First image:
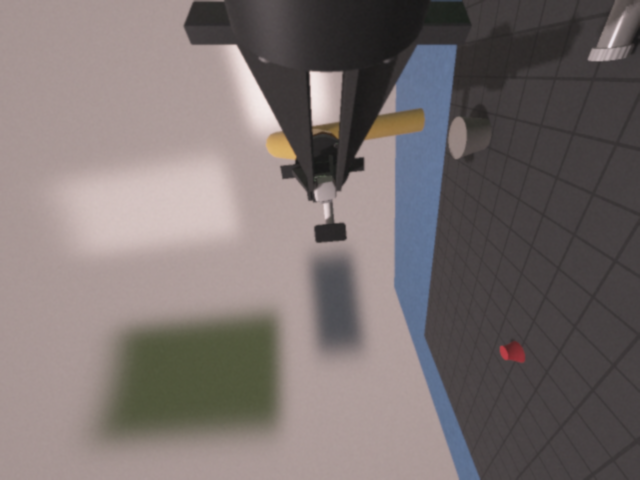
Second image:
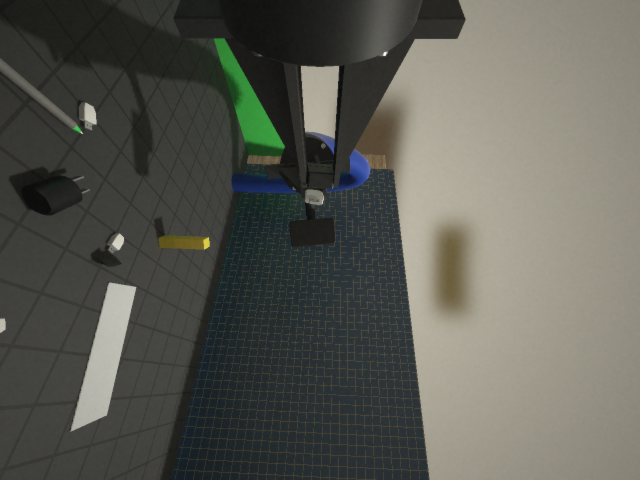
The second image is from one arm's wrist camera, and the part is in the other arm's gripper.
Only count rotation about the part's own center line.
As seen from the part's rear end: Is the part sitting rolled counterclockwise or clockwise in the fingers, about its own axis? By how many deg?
counterclockwise, 12 deg
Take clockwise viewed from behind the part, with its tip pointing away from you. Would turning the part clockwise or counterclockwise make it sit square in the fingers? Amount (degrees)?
clockwise, 12 deg
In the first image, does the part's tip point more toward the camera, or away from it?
away
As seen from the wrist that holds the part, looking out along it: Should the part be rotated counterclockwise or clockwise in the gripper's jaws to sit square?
clockwise
